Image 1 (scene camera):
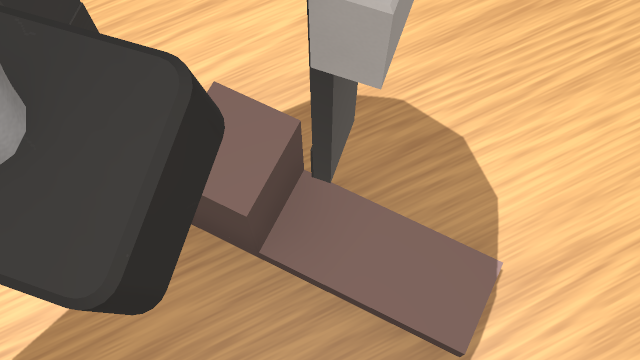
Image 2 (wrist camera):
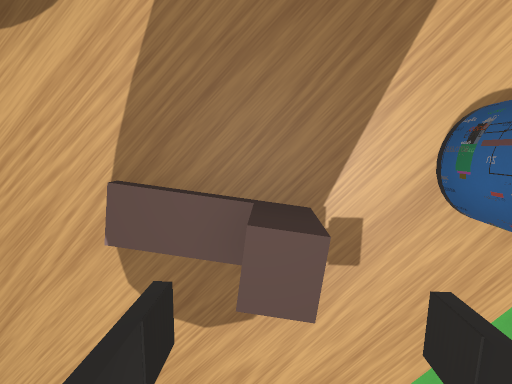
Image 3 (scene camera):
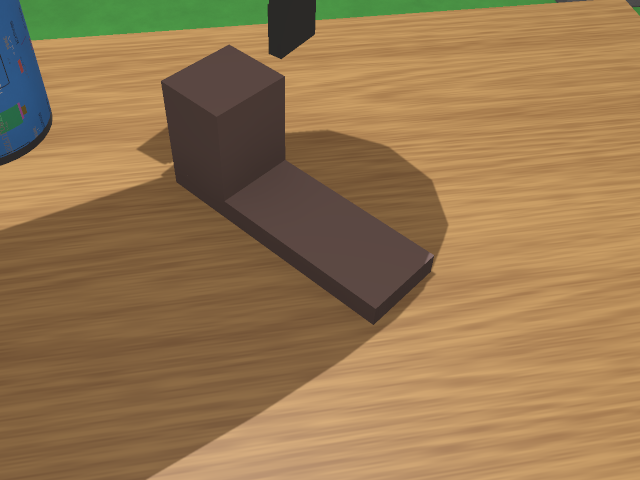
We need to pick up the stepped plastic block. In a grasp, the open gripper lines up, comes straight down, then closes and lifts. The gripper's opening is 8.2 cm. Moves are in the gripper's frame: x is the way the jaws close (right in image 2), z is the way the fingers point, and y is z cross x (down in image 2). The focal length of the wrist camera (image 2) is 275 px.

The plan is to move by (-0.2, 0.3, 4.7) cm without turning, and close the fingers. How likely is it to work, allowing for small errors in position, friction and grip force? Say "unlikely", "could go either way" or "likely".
likely

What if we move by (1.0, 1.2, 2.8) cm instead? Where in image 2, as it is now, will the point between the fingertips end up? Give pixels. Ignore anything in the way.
(312, 304)

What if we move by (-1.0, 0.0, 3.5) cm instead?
(268, 270)
